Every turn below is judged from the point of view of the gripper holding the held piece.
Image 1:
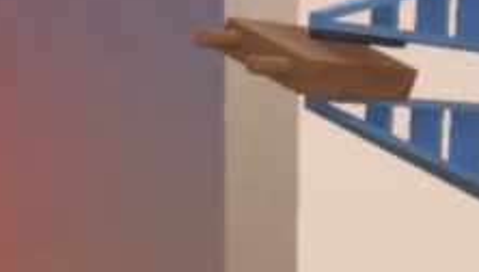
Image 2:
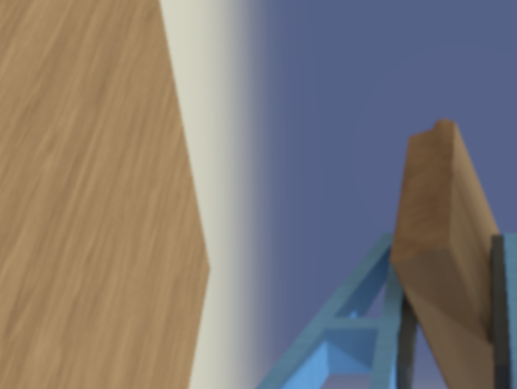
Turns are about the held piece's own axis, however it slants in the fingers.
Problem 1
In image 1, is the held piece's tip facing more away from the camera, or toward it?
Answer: toward
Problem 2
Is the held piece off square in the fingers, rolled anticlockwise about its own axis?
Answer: yes
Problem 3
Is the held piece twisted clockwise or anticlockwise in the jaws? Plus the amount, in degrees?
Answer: 20.4° anticlockwise
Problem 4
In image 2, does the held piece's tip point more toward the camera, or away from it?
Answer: away
